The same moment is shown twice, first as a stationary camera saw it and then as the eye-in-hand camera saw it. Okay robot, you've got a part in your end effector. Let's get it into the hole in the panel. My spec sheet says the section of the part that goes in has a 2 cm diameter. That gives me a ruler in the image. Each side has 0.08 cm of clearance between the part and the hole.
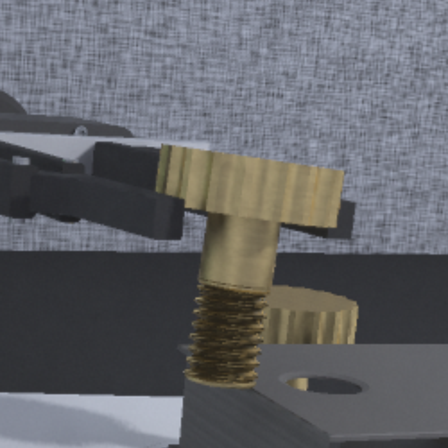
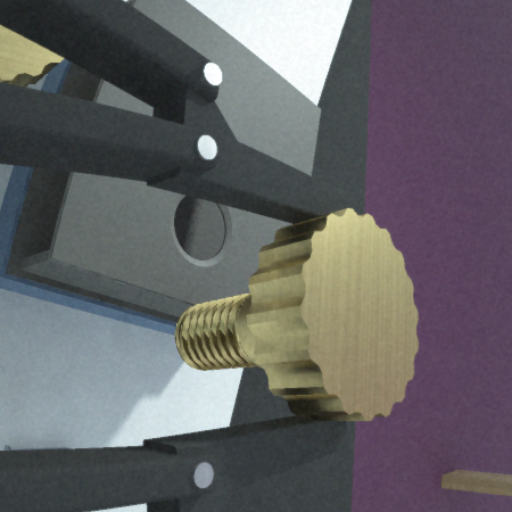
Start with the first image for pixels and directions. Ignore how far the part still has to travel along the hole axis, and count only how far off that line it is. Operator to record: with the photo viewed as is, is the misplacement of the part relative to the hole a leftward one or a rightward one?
Leftward
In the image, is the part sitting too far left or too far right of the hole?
Left
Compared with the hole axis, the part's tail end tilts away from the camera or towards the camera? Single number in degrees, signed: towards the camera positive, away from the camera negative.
-4.3
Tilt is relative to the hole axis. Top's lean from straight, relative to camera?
4.3° away from the camera.
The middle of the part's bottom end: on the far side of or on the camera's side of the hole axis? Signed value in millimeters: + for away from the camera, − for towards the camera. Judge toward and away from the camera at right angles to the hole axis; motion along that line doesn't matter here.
-20
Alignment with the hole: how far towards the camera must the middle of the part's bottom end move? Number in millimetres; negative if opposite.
-20
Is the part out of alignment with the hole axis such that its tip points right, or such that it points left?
Left
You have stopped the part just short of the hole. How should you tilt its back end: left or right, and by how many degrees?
Left, 2.8°
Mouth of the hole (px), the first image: (324, 382)
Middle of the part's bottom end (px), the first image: (219, 381)
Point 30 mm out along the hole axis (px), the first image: (336, 276)
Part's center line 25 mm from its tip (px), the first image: (233, 288)
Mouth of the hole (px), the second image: (202, 225)
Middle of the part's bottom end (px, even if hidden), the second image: (199, 337)
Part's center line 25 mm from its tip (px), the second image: (259, 329)
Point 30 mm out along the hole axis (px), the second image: (276, 209)
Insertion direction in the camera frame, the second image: [-0.83, 0.00, 0.56]
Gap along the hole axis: 2 mm
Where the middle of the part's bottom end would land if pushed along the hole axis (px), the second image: (195, 337)
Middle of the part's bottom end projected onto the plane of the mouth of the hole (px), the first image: (219, 388)
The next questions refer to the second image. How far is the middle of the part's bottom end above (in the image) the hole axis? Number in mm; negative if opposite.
-33
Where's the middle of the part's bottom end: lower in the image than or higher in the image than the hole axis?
Lower
